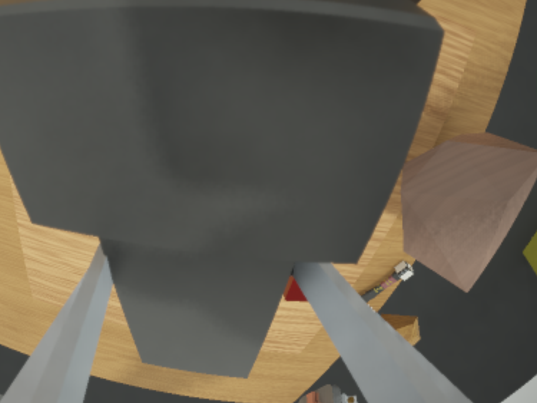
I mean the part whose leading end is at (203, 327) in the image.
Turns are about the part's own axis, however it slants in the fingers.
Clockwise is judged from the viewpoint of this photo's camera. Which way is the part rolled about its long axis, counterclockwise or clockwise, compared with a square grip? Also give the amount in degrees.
13 degrees clockwise
